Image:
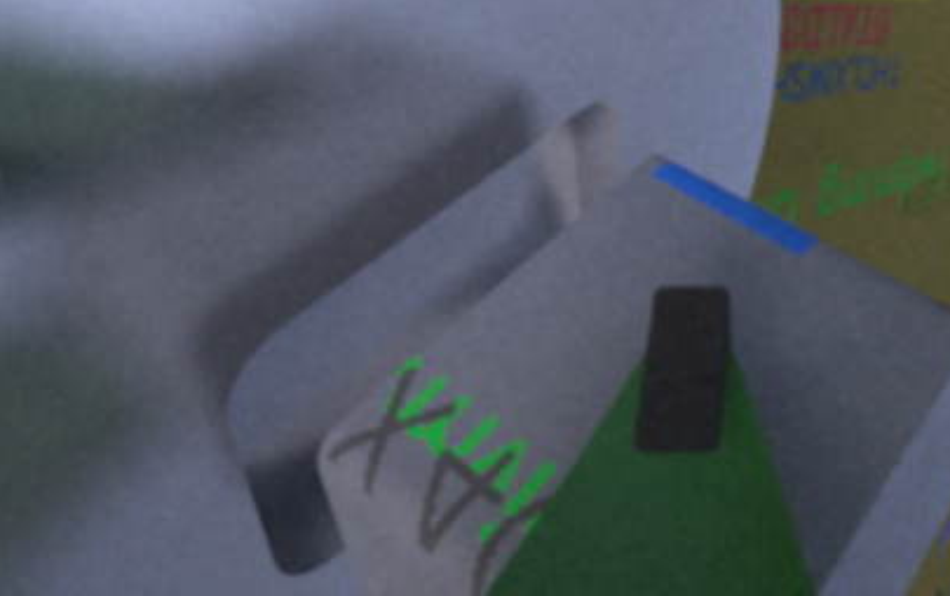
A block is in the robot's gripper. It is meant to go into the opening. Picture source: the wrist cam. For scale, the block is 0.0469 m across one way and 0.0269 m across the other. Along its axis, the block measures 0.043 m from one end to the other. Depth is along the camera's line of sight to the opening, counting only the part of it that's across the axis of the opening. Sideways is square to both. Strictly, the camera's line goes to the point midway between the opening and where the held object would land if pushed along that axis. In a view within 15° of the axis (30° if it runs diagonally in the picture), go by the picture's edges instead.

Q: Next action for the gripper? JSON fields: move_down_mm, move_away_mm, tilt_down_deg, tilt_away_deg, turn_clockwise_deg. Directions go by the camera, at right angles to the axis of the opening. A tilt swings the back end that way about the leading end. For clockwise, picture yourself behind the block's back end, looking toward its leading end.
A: {"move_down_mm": -0.2, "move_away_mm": 1.8, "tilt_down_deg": -1, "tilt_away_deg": 0, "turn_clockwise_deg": 2}
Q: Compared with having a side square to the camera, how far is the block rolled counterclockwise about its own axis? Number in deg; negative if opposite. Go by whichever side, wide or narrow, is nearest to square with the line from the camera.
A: -25
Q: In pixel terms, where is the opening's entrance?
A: (471, 313)
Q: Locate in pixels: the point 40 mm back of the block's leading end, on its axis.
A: (835, 577)
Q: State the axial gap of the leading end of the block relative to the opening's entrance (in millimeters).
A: 11.1 mm
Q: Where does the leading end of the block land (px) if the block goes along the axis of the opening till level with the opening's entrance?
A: (463, 310)
